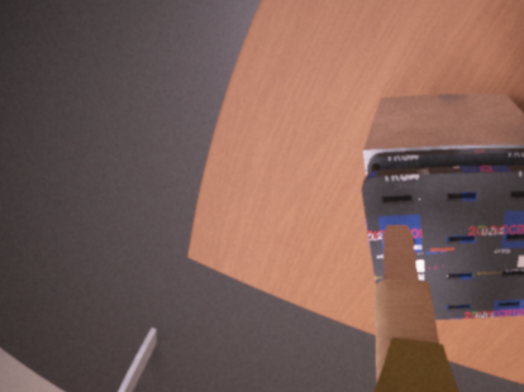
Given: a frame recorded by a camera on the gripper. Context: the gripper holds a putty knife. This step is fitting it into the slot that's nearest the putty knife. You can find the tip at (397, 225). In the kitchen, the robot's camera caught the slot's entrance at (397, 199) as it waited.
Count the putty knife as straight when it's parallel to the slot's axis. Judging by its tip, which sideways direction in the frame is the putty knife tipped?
Left
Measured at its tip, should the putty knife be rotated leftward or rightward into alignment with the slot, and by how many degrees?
Rightward, 4.6°
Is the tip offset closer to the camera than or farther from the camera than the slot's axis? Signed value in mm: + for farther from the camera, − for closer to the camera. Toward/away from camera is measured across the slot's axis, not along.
-2.8
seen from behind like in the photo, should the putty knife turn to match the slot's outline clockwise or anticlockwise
anticlockwise
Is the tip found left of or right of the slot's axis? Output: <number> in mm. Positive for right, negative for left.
+0.5
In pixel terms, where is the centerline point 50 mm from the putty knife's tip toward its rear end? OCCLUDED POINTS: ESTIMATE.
(403, 307)
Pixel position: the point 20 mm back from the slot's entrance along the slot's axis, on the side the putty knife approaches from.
(396, 221)
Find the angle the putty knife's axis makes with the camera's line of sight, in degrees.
33.4°
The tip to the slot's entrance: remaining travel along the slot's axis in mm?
27.8 mm
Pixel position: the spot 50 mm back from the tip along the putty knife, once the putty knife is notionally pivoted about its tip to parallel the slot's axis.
(391, 307)
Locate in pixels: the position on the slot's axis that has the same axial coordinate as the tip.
(395, 230)
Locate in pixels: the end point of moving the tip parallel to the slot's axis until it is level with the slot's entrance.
(399, 194)
